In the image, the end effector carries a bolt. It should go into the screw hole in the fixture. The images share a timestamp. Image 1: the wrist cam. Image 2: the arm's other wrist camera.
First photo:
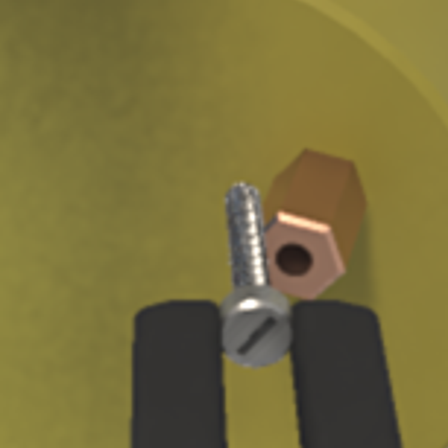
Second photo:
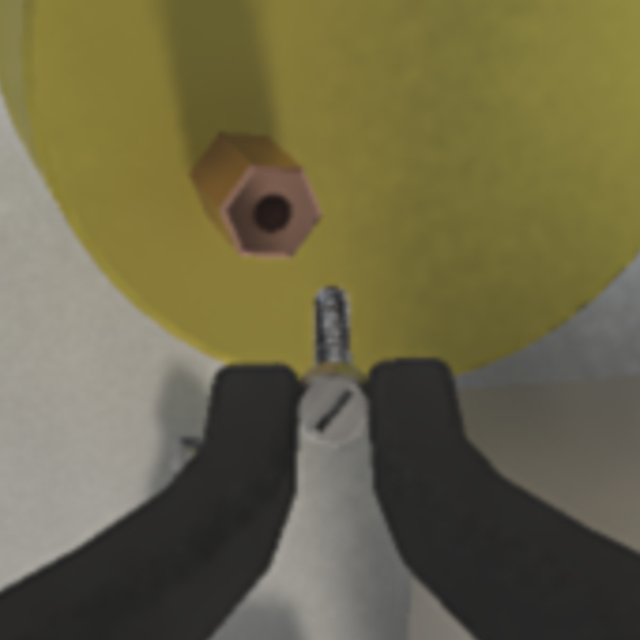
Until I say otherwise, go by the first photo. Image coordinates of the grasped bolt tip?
x=242, y=197
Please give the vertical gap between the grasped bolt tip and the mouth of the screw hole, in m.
0.0032
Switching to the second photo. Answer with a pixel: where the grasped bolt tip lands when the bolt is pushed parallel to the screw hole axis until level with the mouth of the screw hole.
x=322, y=290
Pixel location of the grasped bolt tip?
x=331, y=301
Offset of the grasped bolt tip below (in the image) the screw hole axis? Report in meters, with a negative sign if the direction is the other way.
0.0072
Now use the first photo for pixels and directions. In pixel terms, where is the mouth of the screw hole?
x=293, y=259
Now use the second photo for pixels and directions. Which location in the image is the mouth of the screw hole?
x=272, y=213
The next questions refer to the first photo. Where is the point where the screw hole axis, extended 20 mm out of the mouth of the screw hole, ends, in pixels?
x=245, y=384
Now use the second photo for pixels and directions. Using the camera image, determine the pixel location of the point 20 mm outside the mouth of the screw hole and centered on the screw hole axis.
x=334, y=277
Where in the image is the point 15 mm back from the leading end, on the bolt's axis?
x=332, y=368
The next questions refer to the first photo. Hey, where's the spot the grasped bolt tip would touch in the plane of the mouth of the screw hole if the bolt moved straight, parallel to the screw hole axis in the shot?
x=250, y=180
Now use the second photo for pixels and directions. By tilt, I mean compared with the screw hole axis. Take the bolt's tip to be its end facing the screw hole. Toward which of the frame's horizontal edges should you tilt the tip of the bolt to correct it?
Toward the bottom edge
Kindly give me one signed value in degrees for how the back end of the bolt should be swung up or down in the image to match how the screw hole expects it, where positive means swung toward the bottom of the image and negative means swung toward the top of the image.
-2.9°
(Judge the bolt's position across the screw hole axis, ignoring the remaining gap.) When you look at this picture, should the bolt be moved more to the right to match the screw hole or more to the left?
left
